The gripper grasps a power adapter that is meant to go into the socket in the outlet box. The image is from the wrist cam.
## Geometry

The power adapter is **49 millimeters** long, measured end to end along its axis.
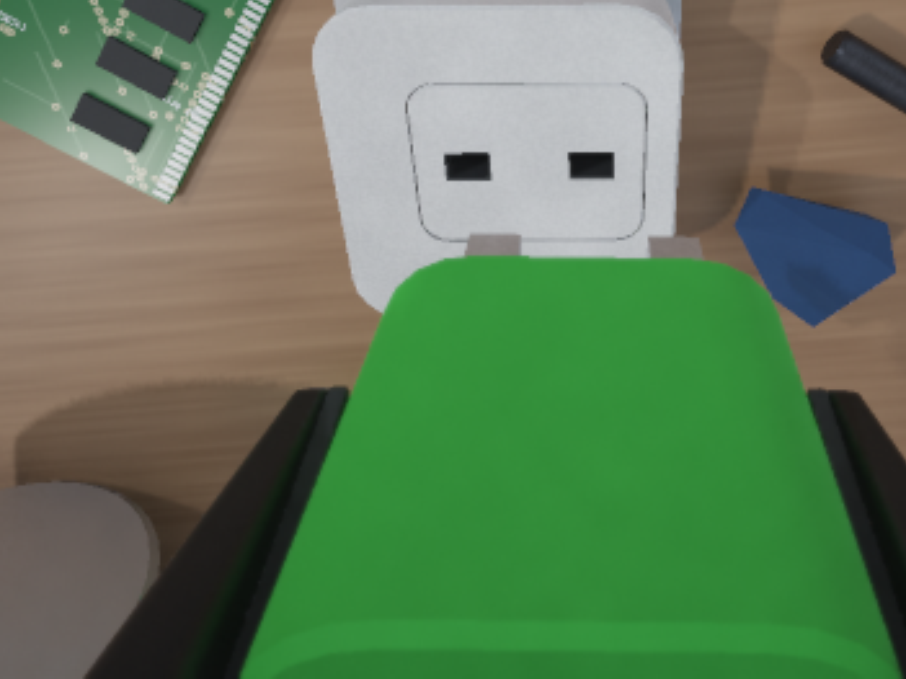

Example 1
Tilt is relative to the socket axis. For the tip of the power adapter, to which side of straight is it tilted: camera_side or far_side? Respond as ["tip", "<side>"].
["tip", "far_side"]

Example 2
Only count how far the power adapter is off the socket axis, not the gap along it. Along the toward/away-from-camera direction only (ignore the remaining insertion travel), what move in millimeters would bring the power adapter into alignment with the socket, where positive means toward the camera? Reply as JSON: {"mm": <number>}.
{"mm": -12}

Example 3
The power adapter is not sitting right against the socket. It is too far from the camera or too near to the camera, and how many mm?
Too near to the camera, by 12 mm.

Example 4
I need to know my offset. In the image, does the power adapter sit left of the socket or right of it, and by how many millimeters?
Right of it, 9 mm

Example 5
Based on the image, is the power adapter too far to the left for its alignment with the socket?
No

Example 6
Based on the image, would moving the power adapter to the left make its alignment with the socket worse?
No
